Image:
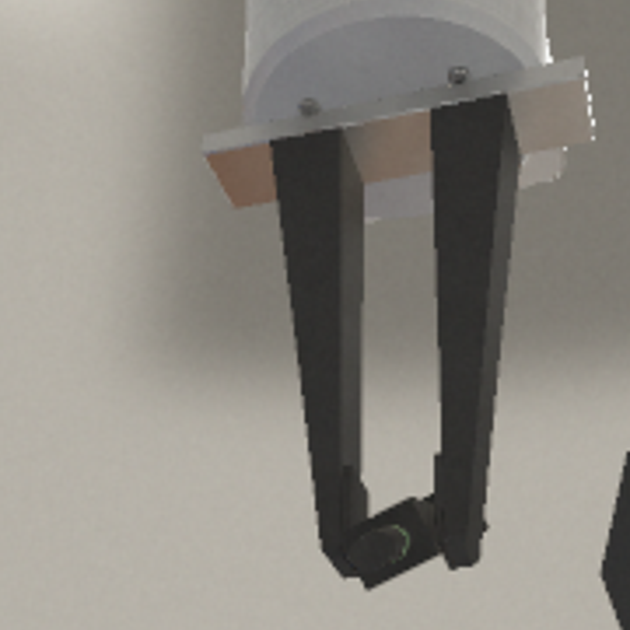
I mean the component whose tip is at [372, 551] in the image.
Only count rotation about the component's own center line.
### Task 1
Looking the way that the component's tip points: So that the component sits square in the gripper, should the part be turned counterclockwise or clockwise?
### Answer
counterclockwise
